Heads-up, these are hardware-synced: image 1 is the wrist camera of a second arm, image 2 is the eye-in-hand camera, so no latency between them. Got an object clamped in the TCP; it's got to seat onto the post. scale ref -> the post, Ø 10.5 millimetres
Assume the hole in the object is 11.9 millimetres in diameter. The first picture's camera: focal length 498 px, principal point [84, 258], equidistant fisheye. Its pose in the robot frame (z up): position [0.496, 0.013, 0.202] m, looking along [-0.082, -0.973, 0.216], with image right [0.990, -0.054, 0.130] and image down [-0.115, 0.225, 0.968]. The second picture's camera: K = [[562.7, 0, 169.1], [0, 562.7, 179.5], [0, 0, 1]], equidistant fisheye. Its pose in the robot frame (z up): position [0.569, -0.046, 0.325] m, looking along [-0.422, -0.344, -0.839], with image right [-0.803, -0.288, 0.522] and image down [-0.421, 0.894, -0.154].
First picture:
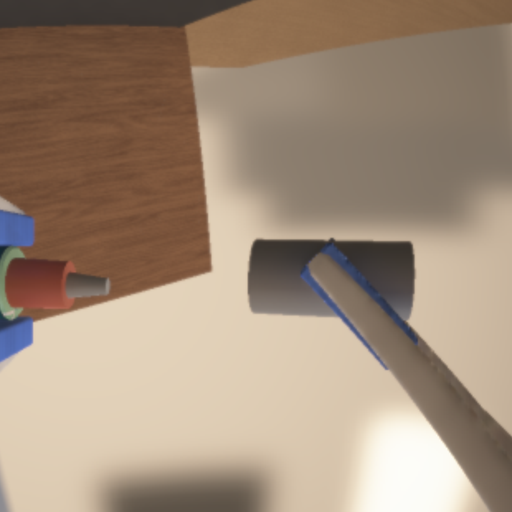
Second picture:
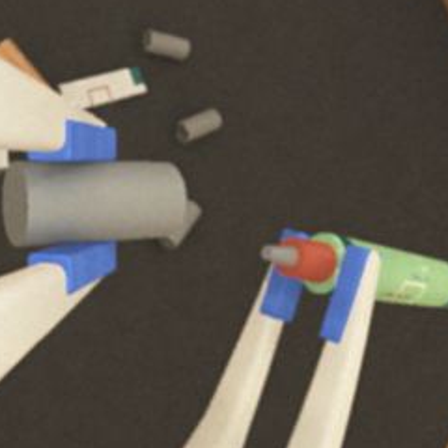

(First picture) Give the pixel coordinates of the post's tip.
[107, 286]
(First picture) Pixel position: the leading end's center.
[254, 276]
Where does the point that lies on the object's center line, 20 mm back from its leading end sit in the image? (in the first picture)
[353, 279]
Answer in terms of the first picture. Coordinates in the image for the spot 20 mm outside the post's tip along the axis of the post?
[210, 289]
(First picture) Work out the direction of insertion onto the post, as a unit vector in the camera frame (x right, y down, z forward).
[-0.96, -0.02, 0.28]
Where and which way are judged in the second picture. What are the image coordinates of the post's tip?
[266, 252]
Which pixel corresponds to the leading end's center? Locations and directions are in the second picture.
[165, 199]
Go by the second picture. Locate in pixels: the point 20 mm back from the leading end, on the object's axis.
[73, 202]
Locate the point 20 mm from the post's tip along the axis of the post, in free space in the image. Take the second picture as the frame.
[198, 238]
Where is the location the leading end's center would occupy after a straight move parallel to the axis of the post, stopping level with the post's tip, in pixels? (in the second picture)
[265, 223]
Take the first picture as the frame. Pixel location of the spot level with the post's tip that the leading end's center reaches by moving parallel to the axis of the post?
[115, 272]
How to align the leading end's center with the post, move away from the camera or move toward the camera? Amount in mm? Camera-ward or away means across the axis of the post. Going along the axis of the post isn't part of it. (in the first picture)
Toward, 6.1 mm
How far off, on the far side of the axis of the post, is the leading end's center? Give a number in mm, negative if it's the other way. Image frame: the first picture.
6.1
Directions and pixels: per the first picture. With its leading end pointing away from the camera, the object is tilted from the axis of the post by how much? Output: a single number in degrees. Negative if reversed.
13
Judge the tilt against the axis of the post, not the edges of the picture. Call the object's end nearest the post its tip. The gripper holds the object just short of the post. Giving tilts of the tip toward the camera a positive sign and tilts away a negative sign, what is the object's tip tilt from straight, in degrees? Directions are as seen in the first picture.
-13°
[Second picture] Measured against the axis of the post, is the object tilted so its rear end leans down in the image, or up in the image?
Down
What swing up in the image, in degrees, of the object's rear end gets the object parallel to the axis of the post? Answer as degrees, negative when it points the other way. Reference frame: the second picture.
13
